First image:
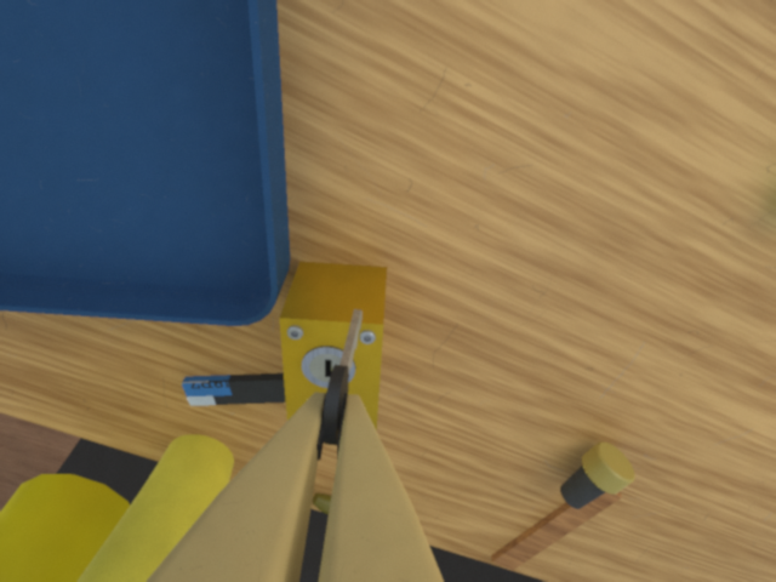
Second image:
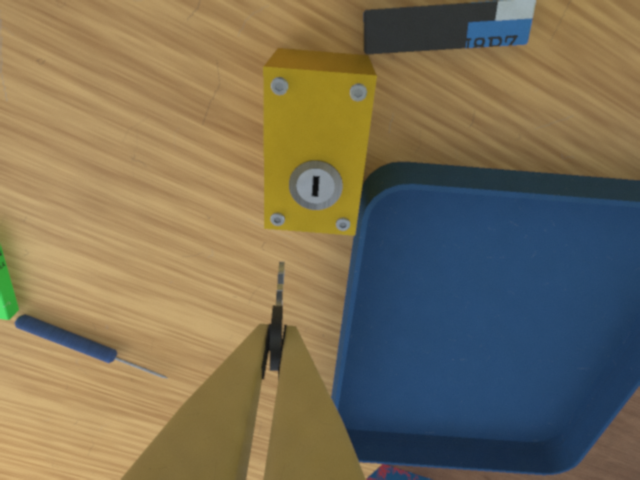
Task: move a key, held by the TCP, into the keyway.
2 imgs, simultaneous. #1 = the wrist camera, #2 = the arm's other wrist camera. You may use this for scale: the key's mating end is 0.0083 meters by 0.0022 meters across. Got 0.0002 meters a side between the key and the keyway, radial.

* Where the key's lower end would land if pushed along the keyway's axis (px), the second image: (284, 252)
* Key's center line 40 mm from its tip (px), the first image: (336, 404)

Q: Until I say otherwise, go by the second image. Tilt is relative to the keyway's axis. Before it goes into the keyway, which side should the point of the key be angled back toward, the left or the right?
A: It should be angled back toward the right.

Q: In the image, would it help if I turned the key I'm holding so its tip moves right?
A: Yes
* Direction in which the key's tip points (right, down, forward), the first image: [0.09, -0.55, 0.83]

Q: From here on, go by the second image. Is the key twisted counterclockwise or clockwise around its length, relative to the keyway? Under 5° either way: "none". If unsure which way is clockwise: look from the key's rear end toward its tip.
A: none
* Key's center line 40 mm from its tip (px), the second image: (276, 337)
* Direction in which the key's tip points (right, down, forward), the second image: [-0.03, -0.54, 0.84]

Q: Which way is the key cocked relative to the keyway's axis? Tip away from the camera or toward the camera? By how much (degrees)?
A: Away, 1°
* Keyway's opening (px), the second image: (315, 186)

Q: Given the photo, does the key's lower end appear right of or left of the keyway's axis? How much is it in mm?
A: Left, 8.6 mm
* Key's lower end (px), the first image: (358, 314)
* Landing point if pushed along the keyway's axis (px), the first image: (360, 301)
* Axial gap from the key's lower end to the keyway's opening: 7.9 mm
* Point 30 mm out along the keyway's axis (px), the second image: (311, 227)
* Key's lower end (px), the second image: (281, 263)

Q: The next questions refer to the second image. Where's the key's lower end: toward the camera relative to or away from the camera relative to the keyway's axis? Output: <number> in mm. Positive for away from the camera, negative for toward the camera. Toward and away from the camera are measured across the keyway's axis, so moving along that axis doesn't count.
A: 32.2
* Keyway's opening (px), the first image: (328, 368)

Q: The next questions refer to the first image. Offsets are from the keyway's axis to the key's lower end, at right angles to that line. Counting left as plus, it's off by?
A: -7.3 mm

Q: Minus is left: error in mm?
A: 7.3 mm
